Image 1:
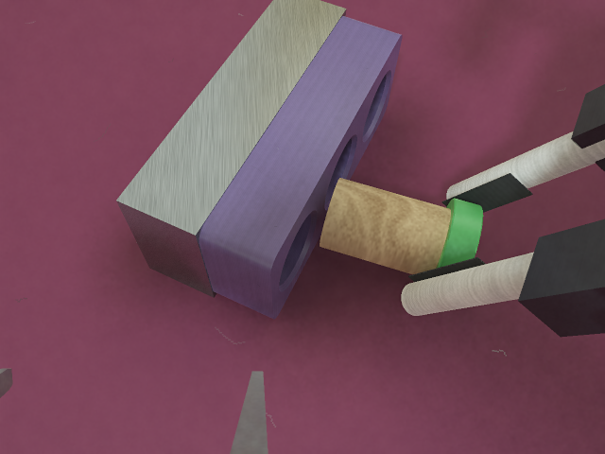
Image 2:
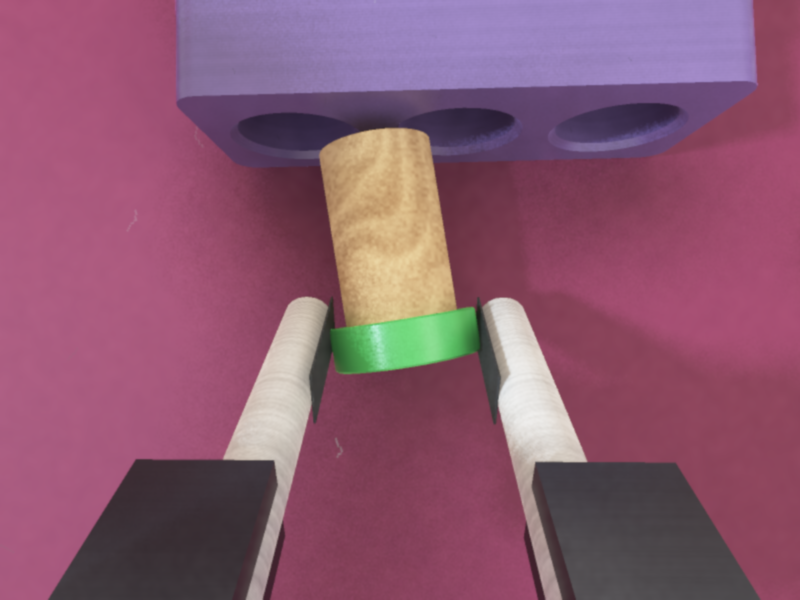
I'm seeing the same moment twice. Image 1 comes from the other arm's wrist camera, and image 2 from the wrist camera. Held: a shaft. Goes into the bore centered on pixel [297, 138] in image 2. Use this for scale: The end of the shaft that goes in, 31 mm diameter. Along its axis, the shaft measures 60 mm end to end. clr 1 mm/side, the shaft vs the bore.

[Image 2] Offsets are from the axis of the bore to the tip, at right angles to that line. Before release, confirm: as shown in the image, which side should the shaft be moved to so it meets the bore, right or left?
Left
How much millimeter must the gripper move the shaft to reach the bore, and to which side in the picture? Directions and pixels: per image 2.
21.4 mm to the left
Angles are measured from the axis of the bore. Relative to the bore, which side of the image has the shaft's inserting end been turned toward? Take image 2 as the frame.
Left
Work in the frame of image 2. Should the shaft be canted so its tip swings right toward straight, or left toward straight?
Right
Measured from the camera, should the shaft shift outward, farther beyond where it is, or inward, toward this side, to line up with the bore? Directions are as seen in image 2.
Outward
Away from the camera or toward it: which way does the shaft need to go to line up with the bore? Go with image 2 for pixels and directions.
away
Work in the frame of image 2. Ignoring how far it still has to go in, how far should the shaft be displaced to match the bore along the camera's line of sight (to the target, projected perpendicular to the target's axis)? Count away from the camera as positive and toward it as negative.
+5.1 mm
